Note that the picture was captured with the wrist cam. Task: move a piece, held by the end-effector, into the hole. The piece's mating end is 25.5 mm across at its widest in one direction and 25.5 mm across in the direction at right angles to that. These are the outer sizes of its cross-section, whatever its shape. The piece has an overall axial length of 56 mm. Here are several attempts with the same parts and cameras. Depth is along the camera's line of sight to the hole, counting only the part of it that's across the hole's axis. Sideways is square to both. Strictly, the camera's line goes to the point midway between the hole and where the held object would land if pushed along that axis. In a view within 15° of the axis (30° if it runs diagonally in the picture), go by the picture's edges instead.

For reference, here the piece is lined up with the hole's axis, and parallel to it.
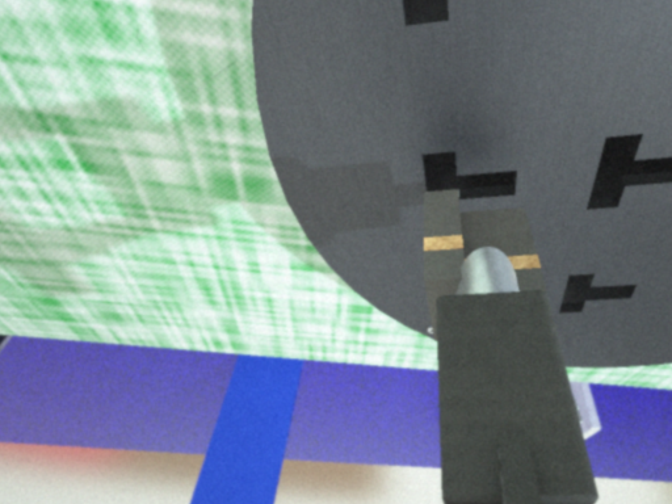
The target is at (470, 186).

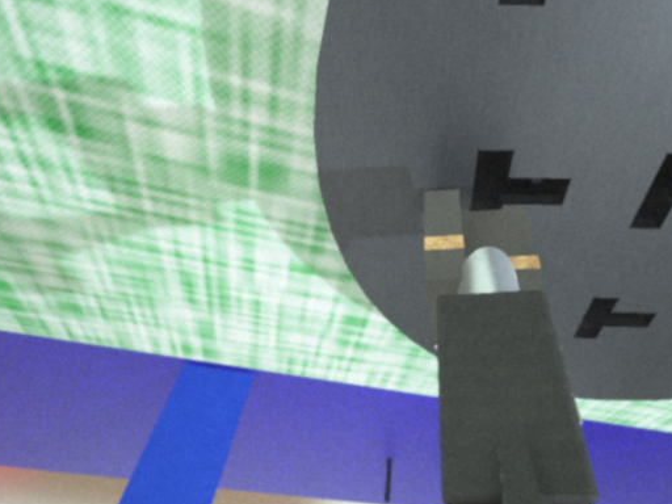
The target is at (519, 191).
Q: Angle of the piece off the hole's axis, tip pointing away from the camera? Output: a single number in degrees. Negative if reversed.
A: -4

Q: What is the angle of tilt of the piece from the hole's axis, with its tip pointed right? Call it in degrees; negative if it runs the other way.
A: 1

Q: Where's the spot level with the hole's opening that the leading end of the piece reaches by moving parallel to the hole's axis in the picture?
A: (472, 200)

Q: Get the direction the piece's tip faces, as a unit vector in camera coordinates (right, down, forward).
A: [0.02, -0.73, 0.68]

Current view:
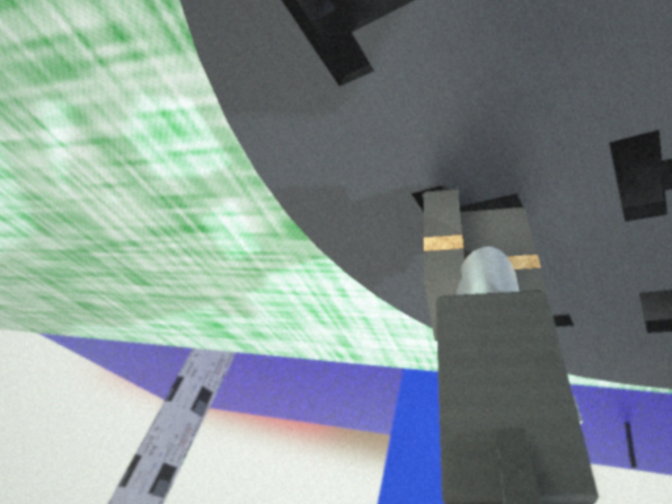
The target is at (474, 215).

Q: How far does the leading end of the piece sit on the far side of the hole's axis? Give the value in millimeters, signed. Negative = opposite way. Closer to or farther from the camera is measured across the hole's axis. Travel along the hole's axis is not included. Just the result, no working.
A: 0

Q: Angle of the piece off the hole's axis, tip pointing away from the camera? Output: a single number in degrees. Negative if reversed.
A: 3

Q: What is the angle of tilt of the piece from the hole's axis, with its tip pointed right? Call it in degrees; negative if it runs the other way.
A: -9

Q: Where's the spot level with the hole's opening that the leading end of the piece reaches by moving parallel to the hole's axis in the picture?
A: (475, 215)

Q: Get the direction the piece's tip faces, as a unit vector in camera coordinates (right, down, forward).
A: [0.02, -0.73, 0.68]

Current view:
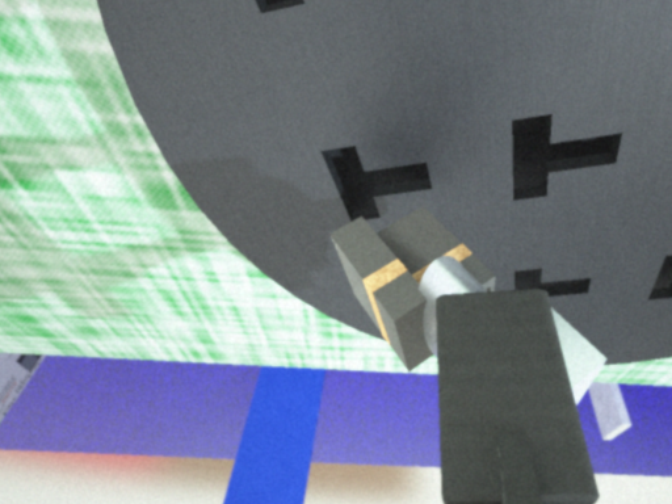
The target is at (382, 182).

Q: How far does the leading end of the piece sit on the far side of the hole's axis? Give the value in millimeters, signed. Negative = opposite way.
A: 6

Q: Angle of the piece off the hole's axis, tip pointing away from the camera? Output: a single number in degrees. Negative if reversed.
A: 6

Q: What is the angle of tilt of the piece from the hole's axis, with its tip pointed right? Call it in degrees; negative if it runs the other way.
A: -34

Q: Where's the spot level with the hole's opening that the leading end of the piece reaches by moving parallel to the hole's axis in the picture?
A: (387, 198)

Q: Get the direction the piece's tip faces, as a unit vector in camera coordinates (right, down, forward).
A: [-0.55, -0.60, 0.58]

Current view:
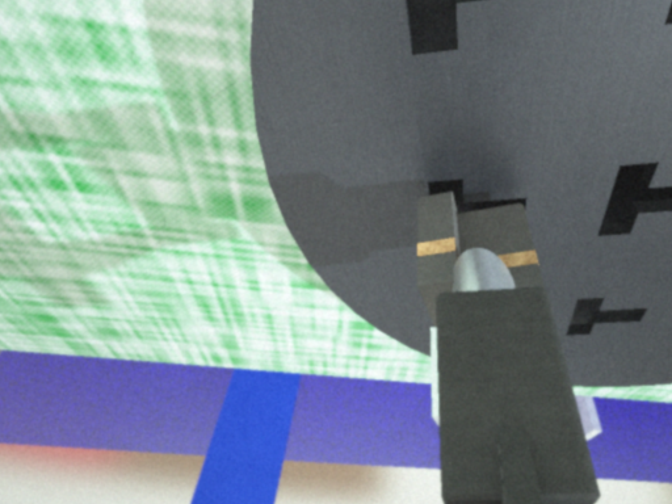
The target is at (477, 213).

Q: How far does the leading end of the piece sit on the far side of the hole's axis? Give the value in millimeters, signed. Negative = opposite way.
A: -3

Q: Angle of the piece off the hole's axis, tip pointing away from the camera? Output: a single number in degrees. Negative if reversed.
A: 0

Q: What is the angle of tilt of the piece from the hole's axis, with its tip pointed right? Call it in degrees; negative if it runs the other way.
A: 0

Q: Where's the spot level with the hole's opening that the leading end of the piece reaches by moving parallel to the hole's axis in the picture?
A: (473, 207)

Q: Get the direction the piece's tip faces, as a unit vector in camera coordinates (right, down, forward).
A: [0.02, -0.73, 0.68]

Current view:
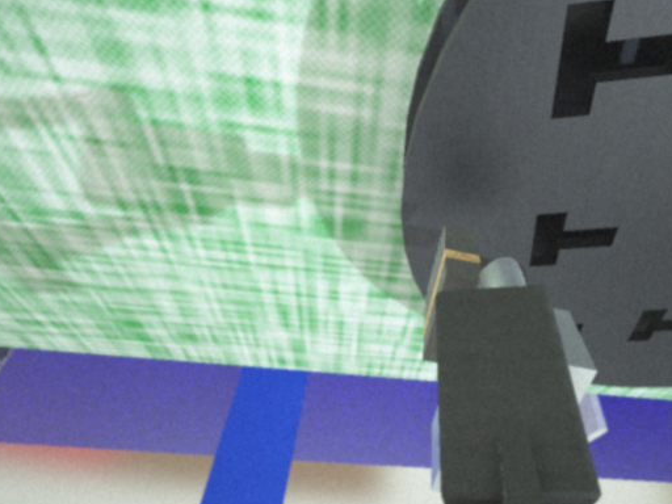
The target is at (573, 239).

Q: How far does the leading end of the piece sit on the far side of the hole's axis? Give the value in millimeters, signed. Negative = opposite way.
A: -16

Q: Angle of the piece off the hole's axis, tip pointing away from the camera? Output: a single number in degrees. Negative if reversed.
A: 20

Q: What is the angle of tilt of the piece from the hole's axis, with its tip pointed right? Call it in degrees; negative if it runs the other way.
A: -5

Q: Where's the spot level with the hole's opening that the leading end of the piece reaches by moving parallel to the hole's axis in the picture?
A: (471, 228)

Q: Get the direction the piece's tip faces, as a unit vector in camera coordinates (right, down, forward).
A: [0.06, -0.45, 0.89]

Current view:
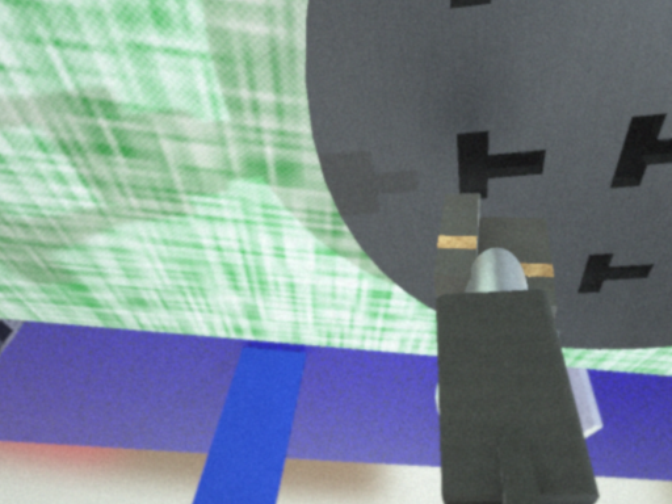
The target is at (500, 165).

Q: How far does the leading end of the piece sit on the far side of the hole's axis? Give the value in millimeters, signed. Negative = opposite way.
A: 1

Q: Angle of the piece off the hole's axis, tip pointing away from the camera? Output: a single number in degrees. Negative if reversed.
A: 4

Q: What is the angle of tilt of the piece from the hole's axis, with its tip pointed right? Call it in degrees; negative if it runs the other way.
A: 7

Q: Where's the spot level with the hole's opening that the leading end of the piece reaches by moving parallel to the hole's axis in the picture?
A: (485, 171)

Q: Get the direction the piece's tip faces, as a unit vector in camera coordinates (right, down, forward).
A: [0.15, -0.70, 0.70]
